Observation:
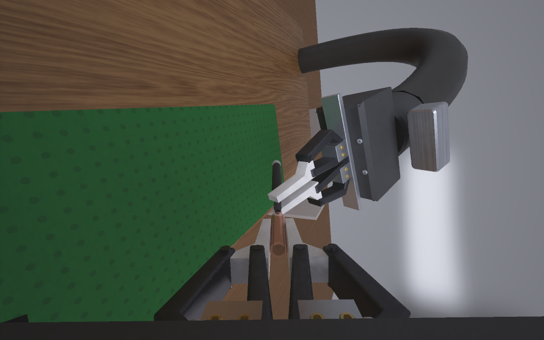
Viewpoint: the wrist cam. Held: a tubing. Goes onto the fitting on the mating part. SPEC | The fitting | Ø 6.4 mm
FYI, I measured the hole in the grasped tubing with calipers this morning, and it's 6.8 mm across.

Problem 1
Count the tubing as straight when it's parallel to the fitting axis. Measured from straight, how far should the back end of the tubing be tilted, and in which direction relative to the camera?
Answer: 8°, away from the camera
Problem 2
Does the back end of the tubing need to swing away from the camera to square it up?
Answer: Yes
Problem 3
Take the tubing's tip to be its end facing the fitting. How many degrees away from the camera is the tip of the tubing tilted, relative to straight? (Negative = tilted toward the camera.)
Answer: 8°
